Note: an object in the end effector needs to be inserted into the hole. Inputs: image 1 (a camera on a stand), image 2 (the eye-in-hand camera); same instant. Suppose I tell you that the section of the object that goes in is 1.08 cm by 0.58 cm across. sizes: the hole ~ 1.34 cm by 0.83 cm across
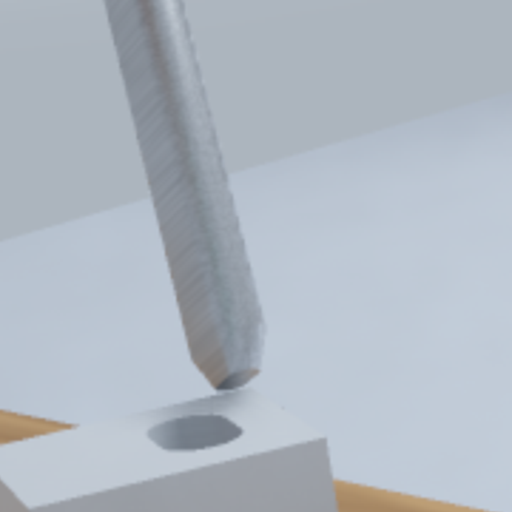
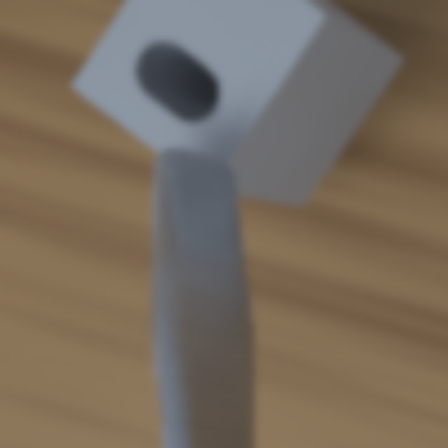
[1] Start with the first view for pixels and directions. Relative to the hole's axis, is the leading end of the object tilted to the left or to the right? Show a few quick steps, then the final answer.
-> Leading end at (237, 380)
30 mm back along its center line: (171, 115)
If it were straight, that would be at (189, 92)
The difference has a component of 20.7 px to the left
At about 9.74 px/mm, that's 20.7 / 9.74 = 2.1 mm
Its rear end leans asin(2.1 / 30) = 4° that way, so its leading end points to the right
Answer: right

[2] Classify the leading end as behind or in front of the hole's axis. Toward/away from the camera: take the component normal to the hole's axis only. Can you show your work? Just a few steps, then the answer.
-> The first view: leading end at (237, 380), hole at (194, 432)
The second view: leading end at (194, 165), hole at (177, 81)
Let g be the gap along the axis, d the offset away from the first view's camera, and s the offset to the right in the first view
s ≈ 5.2 mm
In the first view it looks 4.5 mm out along the axis: 0.97 g + 0.26 d = 4.5
In the second view it looks -5.0 mm out along the axis: 0.41 g - 0.76 d + 0.49 s = -5.0
Solving: g = 1.7 mm, d = 10.9 mm
Answer: behind

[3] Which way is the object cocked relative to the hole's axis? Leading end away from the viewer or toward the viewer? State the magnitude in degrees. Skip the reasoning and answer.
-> toward, 30°

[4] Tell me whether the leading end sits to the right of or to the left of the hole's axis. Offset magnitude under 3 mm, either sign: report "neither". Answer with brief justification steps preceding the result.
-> Leading end at (237, 380), hole at (194, 432)
Gap along the axis ≈ 1.8 mm
Pushed straight in, it lands at (240, 396)
Its miss has a component of 51.4 px to the right
Scale that way ≈ 9.94 px/mm
Offset = 51.4 / 9.94 = 5.2 mm
Answer: right

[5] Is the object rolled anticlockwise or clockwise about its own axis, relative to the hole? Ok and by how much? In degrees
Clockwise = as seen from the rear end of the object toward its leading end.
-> anticlockwise, 15°
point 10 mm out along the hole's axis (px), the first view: (177, 335)
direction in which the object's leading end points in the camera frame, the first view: [0.24, 0.93, -0.28]
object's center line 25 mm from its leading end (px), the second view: (197, 220)
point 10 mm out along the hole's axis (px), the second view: (146, 71)
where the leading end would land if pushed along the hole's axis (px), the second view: (199, 166)
